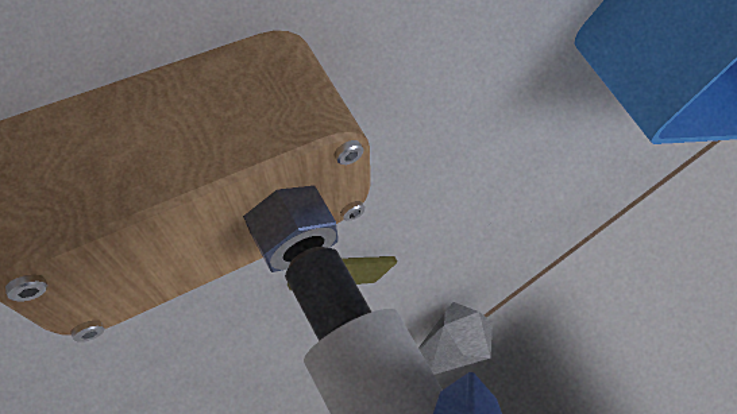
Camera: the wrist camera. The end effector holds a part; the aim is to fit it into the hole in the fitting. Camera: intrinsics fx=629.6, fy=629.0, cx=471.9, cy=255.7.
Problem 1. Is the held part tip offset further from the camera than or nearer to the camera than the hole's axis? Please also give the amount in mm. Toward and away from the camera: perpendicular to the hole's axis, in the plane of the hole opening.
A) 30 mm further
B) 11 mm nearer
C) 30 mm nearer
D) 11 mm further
C
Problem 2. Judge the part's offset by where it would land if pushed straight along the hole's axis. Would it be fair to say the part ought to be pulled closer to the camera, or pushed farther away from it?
pushed
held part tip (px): [308, 258]
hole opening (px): [303, 248]
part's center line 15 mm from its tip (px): [355, 343]
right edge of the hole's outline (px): [324, 238]
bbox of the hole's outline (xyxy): [282, 235, 324, 261]
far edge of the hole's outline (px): [308, 256]
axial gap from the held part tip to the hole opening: 15 mm
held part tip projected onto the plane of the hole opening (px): [264, 180]
